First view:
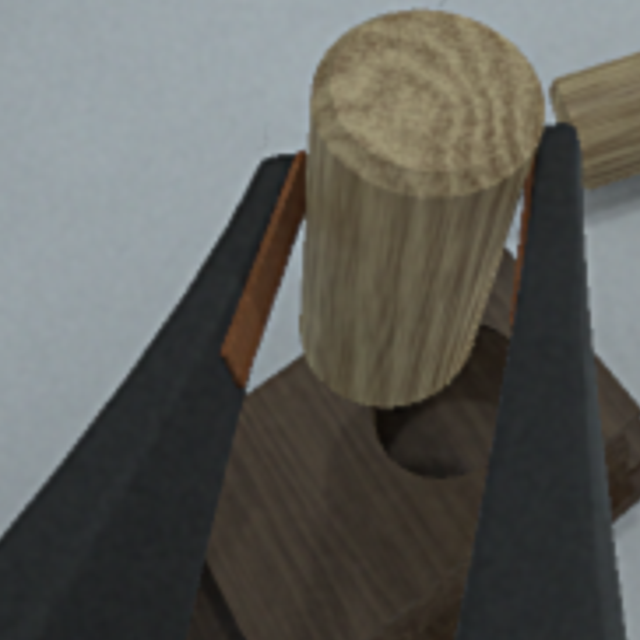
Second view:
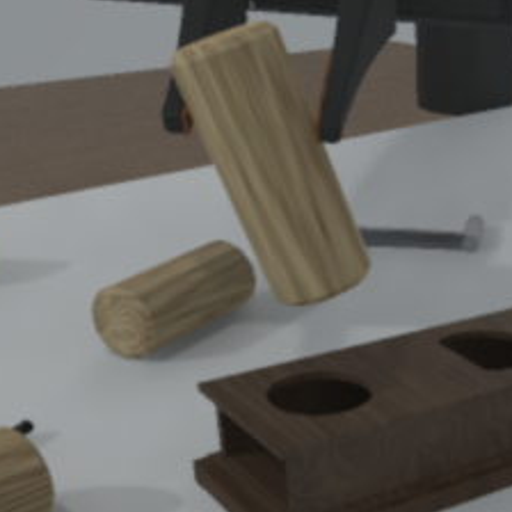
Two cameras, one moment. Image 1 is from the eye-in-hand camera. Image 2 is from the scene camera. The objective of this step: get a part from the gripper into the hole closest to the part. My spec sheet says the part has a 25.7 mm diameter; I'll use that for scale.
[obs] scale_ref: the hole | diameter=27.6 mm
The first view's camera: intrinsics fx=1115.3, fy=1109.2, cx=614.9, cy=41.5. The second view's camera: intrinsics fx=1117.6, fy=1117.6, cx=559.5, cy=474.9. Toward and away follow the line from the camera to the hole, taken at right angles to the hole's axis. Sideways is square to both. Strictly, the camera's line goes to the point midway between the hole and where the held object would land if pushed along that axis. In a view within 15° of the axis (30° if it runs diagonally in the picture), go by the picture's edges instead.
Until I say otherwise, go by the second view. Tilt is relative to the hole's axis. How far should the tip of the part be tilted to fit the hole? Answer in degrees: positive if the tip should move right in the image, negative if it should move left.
-19°
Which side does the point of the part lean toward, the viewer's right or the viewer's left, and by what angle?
The viewer's right, 19°
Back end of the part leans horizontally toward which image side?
Left
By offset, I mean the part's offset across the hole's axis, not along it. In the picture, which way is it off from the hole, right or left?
right
